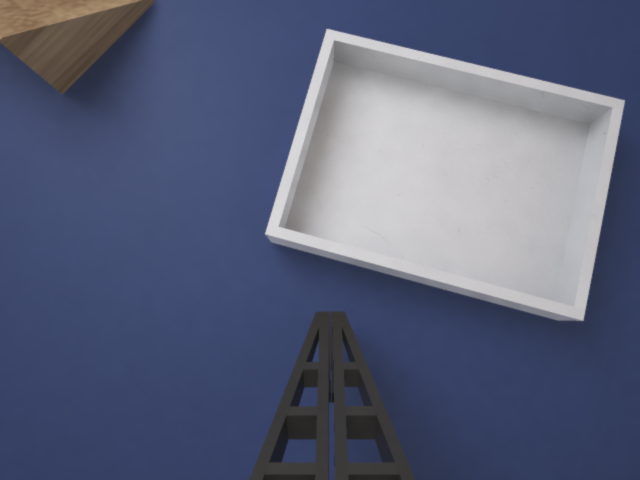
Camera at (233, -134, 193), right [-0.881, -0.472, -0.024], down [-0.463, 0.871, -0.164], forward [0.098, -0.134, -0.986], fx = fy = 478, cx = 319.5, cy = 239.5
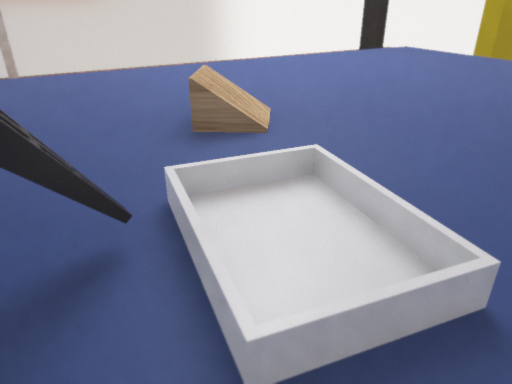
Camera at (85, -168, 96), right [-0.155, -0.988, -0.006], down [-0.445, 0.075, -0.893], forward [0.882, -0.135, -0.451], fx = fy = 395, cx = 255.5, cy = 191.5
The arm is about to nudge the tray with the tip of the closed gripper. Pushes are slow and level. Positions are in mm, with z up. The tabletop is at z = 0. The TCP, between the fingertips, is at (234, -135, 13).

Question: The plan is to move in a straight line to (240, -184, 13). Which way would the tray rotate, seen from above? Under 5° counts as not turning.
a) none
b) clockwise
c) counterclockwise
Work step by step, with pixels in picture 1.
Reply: The push goes from (330, 316) to (376, 195).
In picture 1, it goes mostly up.
The center of mass is at (439, 176). Projected to the push's height, it's at (444, 170).
The push's line passes left of the center of mass.
Pushing up, left of the center of mass, turns it clockwise.
Answer: b
